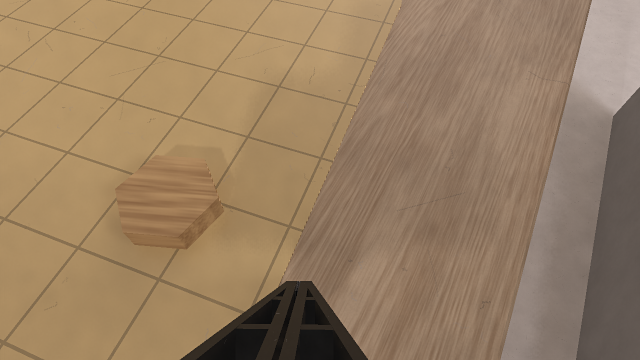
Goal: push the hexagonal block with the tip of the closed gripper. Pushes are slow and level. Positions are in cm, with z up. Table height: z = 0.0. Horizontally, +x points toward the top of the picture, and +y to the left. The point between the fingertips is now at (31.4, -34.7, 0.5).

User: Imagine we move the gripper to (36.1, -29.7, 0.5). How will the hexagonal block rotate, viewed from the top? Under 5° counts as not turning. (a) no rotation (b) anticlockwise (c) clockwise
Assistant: b

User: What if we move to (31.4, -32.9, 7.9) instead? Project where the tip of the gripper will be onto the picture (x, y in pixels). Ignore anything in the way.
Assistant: (214, 214)

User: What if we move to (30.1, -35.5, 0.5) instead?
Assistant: (318, 334)
